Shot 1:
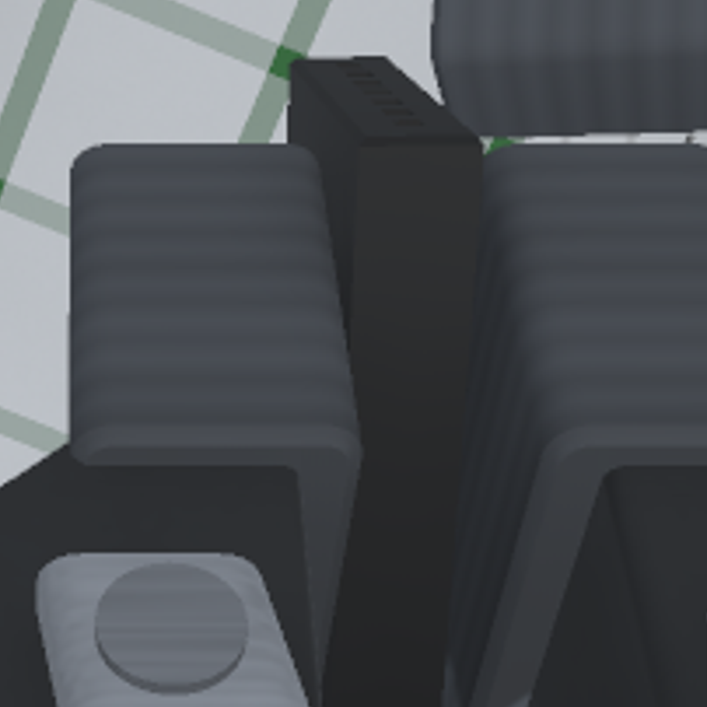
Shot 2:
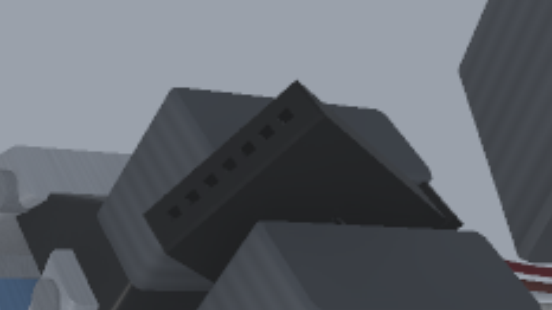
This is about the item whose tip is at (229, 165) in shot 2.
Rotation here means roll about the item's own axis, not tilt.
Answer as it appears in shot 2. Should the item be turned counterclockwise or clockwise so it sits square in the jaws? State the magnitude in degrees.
Clockwise, 2°
